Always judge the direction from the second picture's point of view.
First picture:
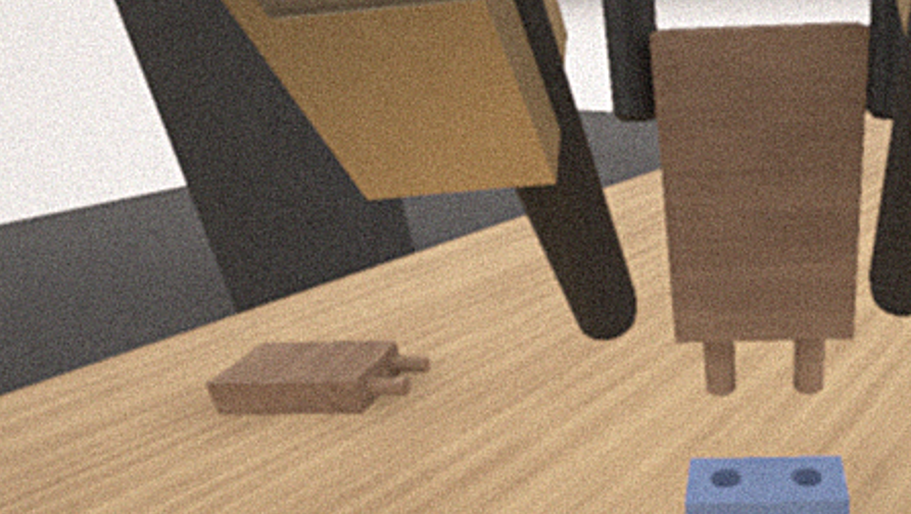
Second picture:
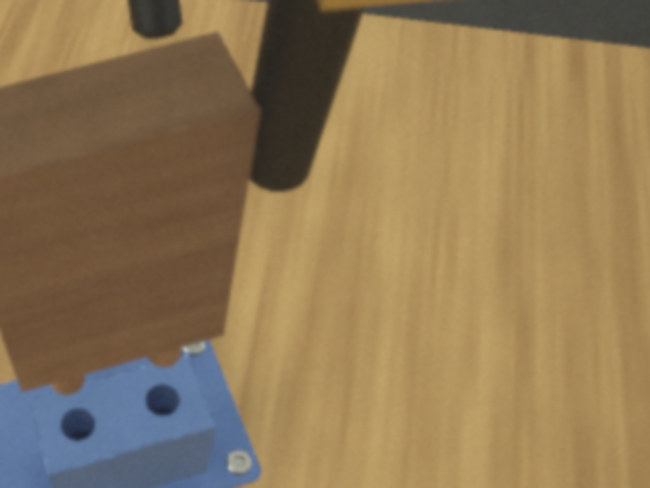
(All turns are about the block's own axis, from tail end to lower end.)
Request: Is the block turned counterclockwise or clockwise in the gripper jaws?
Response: counterclockwise

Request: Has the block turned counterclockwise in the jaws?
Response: yes
